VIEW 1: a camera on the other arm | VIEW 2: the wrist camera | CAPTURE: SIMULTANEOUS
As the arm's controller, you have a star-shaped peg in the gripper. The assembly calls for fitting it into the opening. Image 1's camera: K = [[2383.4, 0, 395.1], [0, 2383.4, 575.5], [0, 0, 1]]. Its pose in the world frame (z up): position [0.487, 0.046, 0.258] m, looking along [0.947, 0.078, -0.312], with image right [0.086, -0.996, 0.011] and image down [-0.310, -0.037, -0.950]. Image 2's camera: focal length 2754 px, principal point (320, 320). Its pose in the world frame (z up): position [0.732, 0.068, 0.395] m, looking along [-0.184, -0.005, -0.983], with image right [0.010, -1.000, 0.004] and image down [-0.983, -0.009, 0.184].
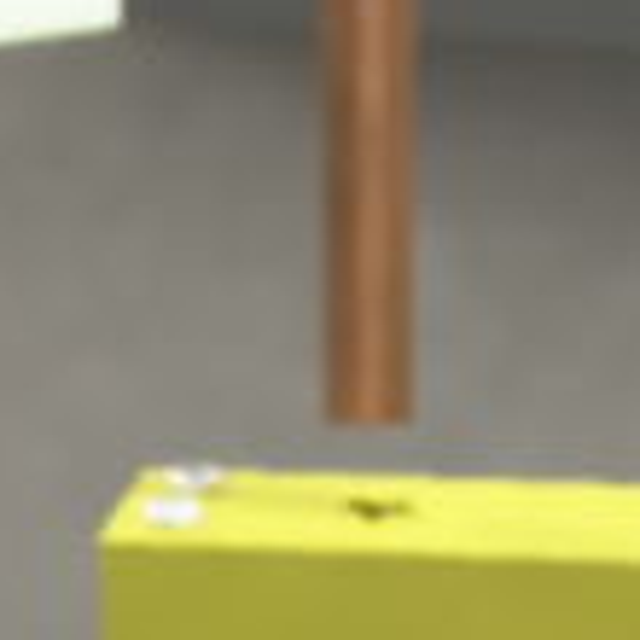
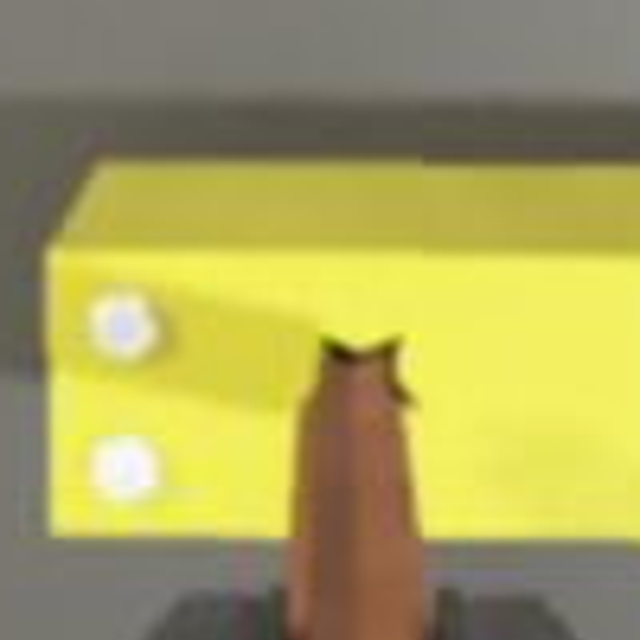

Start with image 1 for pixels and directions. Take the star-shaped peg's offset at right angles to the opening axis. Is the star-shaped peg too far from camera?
Yes

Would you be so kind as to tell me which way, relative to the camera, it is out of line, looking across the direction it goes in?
Away from the camera

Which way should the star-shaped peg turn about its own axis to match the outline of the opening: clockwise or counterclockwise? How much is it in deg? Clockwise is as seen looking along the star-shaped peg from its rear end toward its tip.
Clockwise, 1°

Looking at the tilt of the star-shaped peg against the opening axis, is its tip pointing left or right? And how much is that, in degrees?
0°

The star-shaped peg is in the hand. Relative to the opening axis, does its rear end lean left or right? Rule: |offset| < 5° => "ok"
ok
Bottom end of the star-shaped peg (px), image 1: (369, 421)
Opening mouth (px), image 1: (377, 509)
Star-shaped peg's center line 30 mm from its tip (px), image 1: (369, 77)
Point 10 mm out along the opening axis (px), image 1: (378, 400)
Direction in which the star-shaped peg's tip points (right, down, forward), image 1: [0.00, 0.96, 0.29]
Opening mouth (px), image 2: (360, 387)
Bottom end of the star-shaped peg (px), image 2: (350, 397)
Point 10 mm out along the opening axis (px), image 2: (363, 417)
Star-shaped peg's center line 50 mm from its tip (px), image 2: (356, 582)
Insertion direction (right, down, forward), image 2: [0.00, -0.18, 0.98]
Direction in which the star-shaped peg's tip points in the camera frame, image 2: [0.00, -0.17, 0.99]
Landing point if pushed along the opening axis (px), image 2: (349, 375)
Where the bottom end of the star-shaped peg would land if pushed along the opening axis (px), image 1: (368, 505)
